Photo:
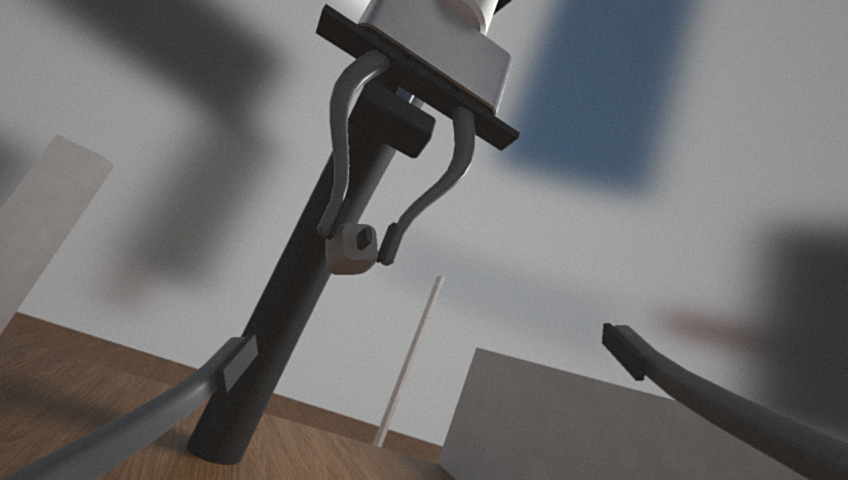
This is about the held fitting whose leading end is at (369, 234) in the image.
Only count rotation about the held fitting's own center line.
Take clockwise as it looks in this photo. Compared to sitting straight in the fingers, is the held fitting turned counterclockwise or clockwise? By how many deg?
26 degrees counterclockwise
